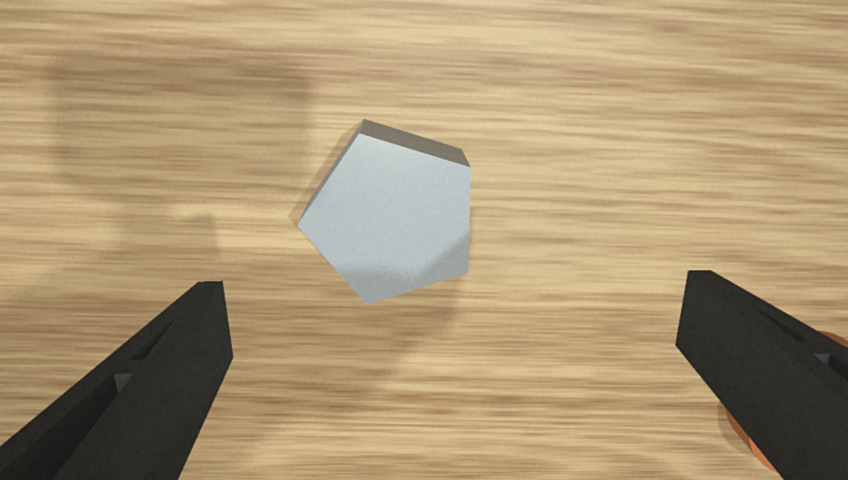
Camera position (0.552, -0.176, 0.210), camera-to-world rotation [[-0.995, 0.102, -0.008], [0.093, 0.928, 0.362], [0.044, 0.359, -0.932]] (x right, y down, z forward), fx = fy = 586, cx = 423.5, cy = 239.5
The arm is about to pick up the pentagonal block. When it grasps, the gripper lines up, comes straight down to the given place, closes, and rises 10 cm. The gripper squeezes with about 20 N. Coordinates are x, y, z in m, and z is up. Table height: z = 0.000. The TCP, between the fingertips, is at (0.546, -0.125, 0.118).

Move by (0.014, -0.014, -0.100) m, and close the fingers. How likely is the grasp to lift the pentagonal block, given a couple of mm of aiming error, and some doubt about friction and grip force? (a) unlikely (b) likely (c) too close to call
c
